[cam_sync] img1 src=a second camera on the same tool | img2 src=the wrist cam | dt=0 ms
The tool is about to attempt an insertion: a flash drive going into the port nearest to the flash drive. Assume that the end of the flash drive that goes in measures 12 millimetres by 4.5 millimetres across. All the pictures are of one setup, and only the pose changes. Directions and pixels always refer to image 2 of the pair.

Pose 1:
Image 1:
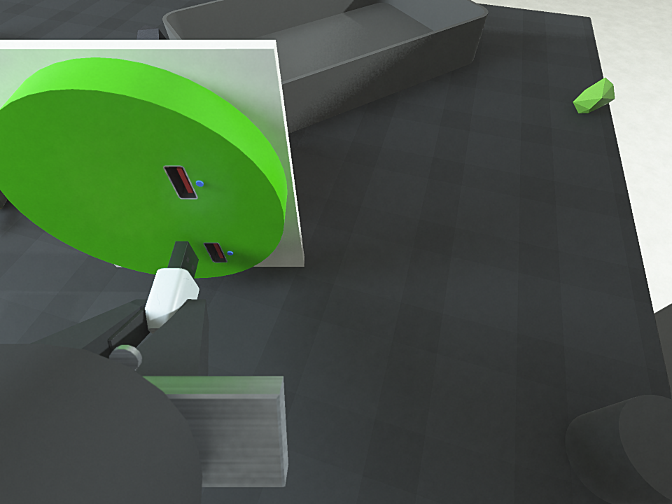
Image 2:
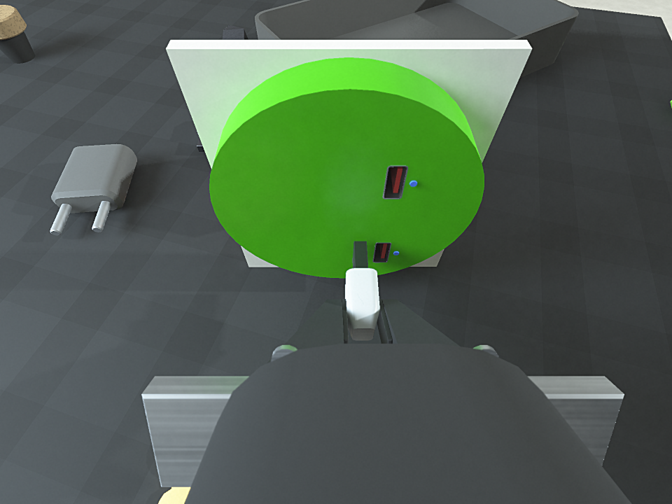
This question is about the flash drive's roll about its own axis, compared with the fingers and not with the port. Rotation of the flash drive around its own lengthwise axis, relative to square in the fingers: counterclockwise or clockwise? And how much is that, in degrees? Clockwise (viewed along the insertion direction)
0 degrees

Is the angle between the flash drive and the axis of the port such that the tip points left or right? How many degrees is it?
0 degrees

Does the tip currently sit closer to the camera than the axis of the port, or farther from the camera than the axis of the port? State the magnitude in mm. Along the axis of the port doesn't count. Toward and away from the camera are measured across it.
5.1 mm closer
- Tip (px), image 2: (359,250)
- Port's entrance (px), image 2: (381,252)
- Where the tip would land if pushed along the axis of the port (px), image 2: (359,246)
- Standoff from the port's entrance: 1.7 mm

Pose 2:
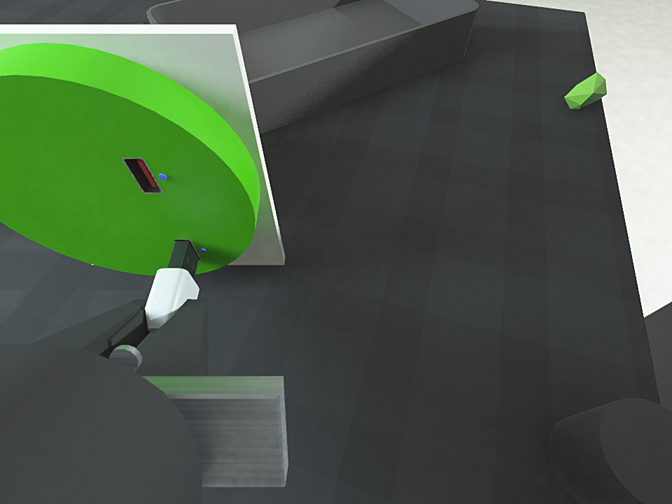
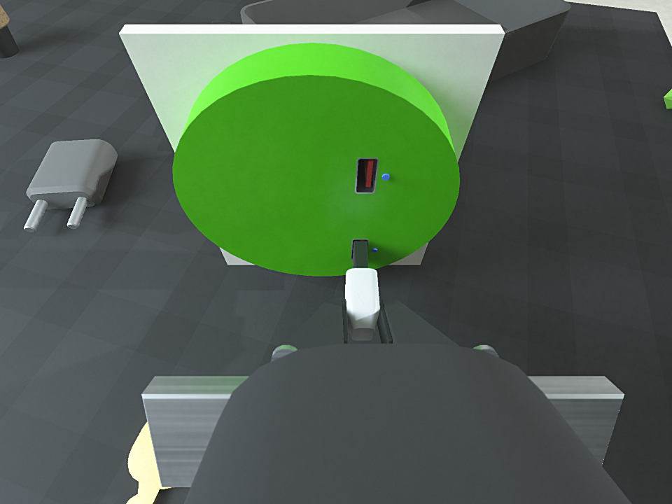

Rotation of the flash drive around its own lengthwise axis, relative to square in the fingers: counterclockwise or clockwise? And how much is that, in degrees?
0 degrees

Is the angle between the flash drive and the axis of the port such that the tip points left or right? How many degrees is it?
0 degrees

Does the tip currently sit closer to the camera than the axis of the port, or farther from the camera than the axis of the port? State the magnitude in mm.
0.0 mm
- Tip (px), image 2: (359,250)
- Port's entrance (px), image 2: (359,250)
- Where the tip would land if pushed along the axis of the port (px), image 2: (359,250)
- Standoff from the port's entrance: 0.1 mm

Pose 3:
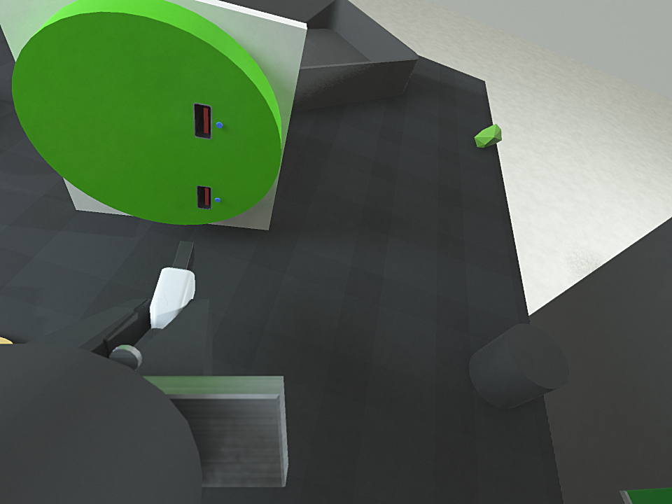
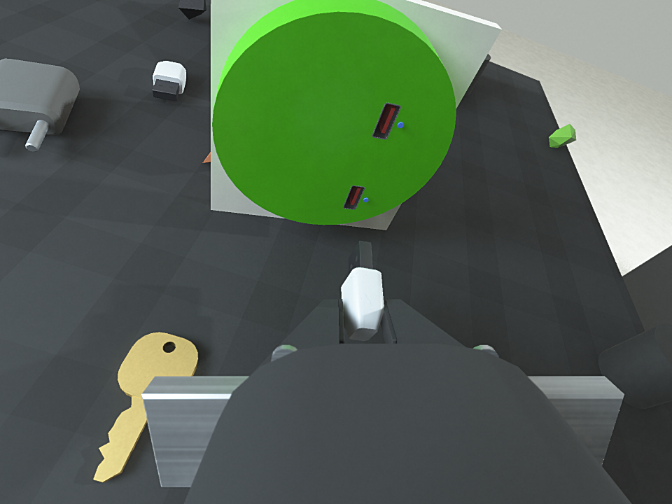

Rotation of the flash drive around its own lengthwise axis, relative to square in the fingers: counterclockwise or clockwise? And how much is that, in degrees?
17 degrees clockwise

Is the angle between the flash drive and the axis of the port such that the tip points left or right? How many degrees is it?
6 degrees right

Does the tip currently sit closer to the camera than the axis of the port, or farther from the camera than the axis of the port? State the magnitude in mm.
2.3 mm closer
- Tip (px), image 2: (359,250)
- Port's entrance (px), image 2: (353,197)
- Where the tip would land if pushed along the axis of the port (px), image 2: (350,194)
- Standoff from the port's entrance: 28.7 mm

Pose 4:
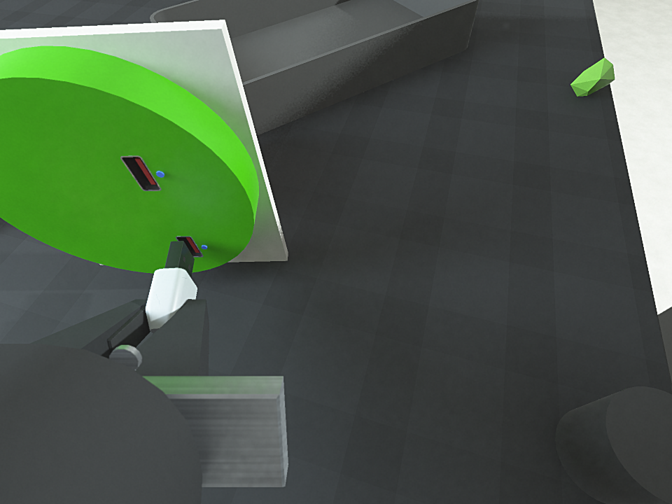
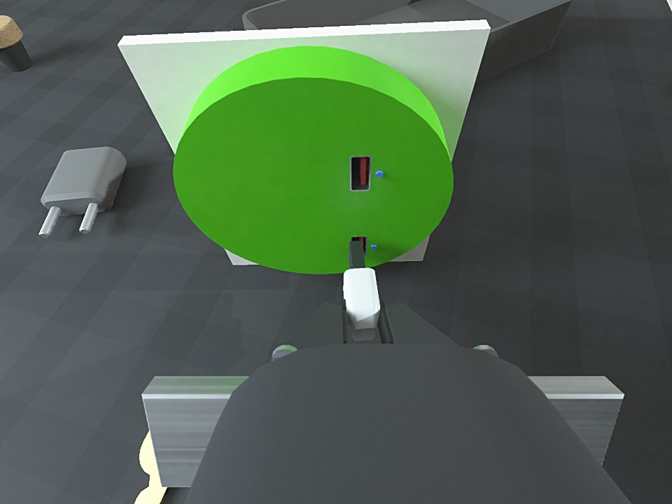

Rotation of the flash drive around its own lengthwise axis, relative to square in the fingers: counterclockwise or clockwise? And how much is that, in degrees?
0 degrees

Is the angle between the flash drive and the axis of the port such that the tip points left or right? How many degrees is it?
4 degrees left

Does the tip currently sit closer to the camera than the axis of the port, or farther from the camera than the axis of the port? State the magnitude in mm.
1.2 mm closer
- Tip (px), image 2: (354,250)
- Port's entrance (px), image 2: (358,247)
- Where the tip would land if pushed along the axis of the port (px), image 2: (354,245)
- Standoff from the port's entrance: 2.2 mm

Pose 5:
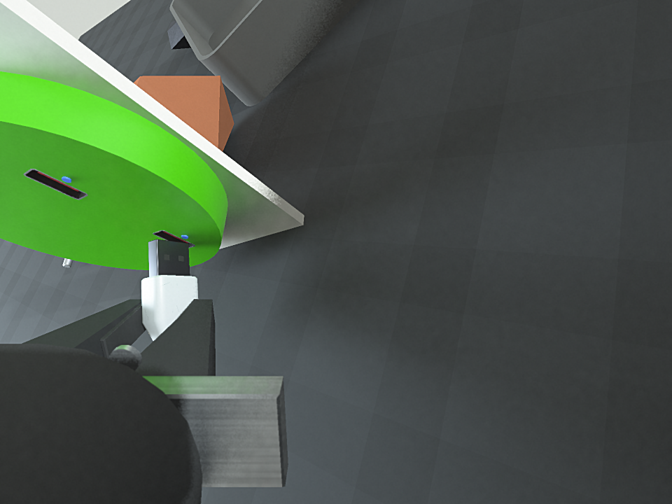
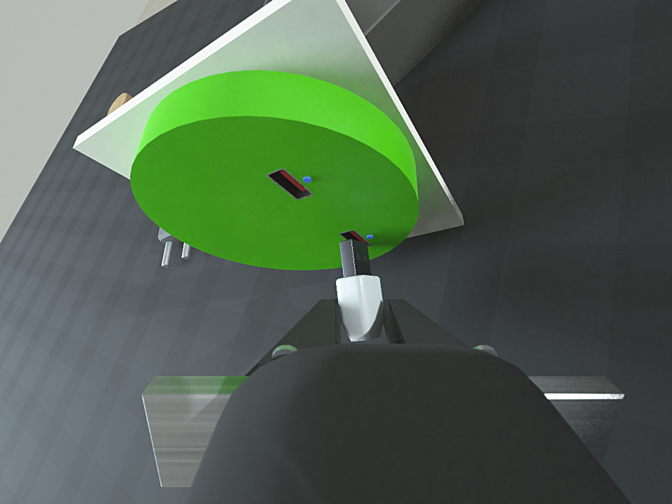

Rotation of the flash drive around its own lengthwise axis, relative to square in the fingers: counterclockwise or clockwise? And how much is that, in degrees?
30 degrees counterclockwise

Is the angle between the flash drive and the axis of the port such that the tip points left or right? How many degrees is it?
8 degrees left

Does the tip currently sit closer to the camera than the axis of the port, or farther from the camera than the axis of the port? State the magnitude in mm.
1.8 mm closer
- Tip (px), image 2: (353,242)
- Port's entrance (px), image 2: (355,239)
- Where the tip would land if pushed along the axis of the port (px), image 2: (353,237)
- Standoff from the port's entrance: 1.9 mm
